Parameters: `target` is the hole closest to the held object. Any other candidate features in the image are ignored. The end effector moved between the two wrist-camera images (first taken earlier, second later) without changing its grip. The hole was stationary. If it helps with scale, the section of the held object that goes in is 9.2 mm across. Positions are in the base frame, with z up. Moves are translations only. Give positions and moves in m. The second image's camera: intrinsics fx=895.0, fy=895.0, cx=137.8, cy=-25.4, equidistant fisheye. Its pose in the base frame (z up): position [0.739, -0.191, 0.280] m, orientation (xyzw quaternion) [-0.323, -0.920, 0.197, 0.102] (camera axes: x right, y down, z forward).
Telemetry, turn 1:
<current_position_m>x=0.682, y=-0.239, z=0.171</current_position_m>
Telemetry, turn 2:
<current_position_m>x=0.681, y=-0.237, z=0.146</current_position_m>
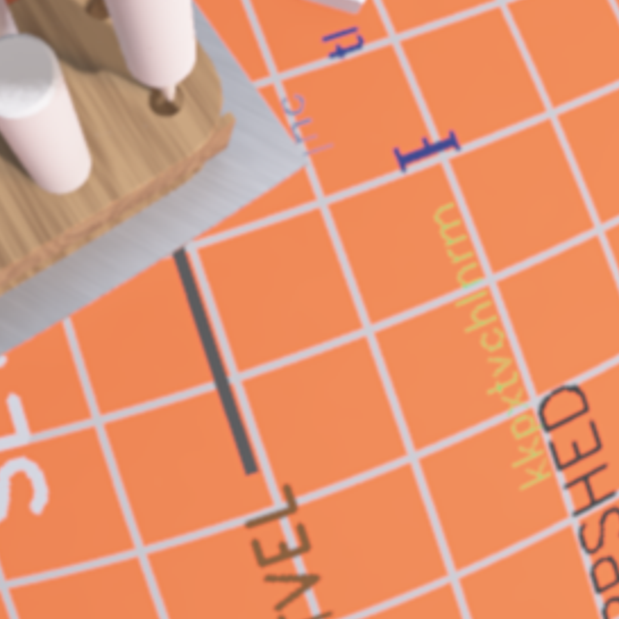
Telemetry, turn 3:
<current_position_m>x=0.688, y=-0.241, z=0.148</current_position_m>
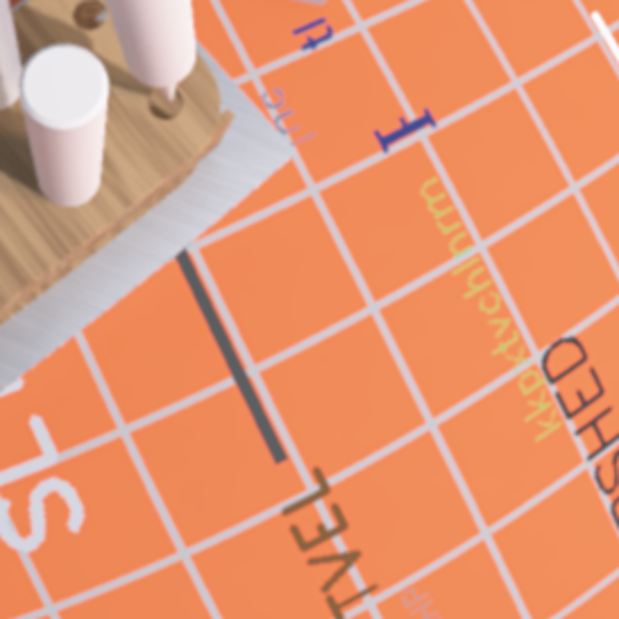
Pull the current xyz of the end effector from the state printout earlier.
x=0.688, y=-0.241, z=0.148

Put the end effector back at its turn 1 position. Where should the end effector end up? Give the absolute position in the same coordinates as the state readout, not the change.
x=0.682, y=-0.239, z=0.171
